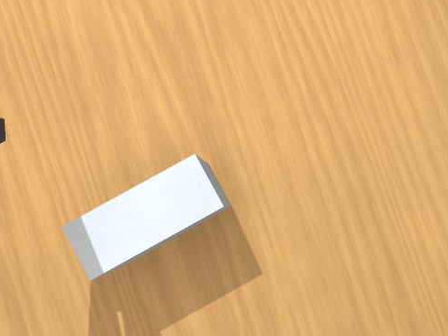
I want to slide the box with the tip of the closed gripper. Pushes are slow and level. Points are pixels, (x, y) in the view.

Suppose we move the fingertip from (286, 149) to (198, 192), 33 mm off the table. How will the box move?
It slides along with almost no turn.

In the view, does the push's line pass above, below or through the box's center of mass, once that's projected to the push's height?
Through it

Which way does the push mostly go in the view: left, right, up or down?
left
